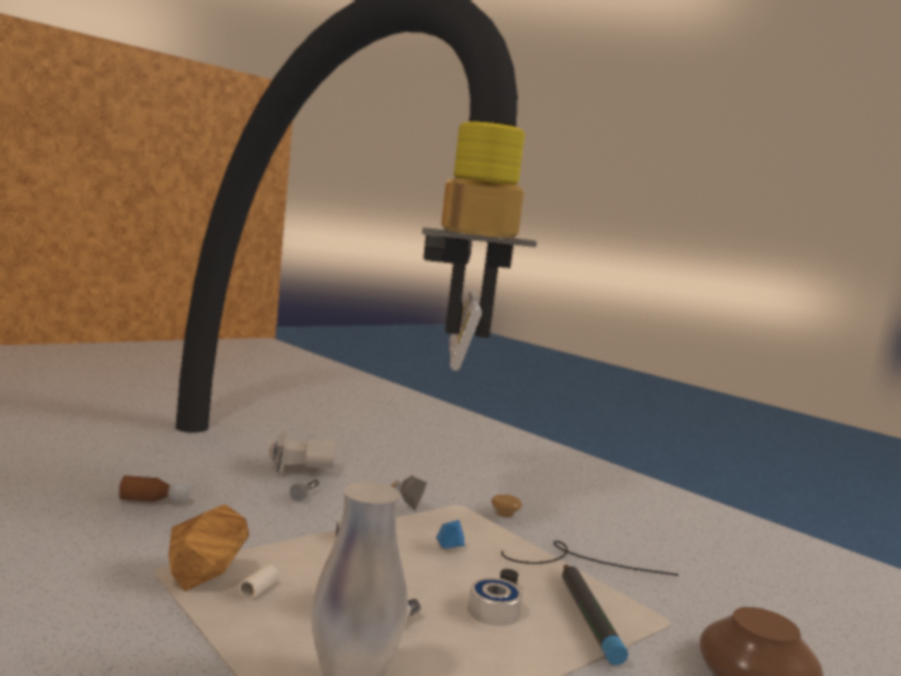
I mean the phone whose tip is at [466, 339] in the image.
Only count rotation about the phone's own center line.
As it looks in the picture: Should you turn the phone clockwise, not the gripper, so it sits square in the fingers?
no
